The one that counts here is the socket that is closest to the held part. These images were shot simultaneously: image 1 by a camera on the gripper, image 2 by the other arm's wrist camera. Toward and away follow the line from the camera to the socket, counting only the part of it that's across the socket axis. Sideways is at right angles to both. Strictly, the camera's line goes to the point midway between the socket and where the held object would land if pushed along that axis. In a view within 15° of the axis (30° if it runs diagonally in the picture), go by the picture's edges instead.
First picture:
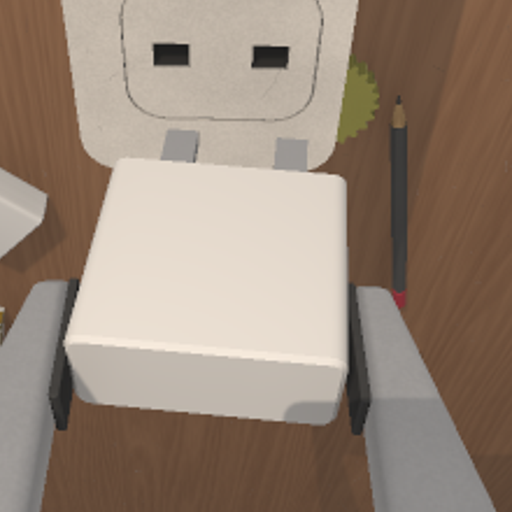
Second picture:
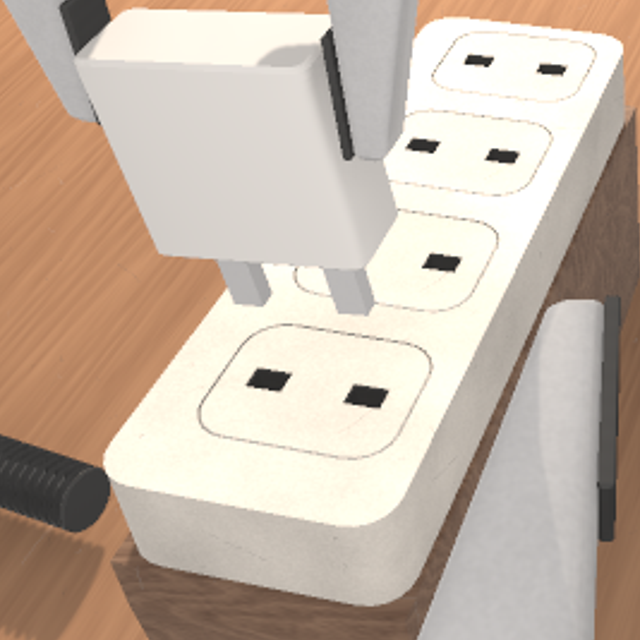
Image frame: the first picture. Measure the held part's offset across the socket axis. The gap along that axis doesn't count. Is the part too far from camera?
Yes

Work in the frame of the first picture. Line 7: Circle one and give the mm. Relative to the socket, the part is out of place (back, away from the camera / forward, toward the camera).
Back, away from the camera, 3.0 mm

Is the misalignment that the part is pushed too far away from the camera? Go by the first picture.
Yes

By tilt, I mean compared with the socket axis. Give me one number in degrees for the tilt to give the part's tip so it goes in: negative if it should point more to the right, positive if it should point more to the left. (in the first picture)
+5°

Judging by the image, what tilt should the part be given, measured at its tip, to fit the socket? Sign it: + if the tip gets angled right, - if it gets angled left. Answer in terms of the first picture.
-5°

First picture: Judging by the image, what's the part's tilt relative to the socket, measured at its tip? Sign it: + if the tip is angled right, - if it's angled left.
5°

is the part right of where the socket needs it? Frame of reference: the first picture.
yes

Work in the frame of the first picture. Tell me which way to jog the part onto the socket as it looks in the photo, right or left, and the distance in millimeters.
Left, 3.5 millimeters

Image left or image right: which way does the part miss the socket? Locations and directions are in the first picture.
Image right
